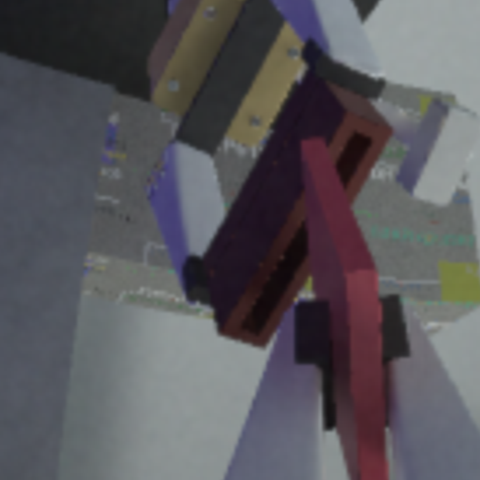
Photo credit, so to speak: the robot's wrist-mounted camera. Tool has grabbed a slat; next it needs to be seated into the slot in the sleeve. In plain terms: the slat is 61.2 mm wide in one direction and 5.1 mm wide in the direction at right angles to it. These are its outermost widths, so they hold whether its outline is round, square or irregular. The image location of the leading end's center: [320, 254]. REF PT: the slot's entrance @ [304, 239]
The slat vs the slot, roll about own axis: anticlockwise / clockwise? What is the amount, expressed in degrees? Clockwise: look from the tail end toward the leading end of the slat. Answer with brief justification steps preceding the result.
Across its leading end, its midline runs from [309, 255] to [331, 253]
Matched to the slot, that would run from [310, 250] to [329, 257]
So it's rolled about 31° anticlockwise
Answer: Anticlockwise, 31 deg
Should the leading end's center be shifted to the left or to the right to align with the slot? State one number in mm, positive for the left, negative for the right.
2.0
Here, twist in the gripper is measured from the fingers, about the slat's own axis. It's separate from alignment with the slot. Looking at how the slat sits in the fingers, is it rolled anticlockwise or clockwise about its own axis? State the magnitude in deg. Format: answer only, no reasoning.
Anticlockwise, 1 deg
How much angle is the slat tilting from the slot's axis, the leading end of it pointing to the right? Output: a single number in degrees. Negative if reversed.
4
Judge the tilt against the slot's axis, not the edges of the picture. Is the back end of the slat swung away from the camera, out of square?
No
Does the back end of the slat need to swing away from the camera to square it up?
Yes
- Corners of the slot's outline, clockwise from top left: [353, 130], [373, 138], [258, 335], [238, 329]
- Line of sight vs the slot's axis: 31 deg
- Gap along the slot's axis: 5.2 mm
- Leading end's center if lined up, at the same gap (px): [308, 249]
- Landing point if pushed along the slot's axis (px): [315, 244]
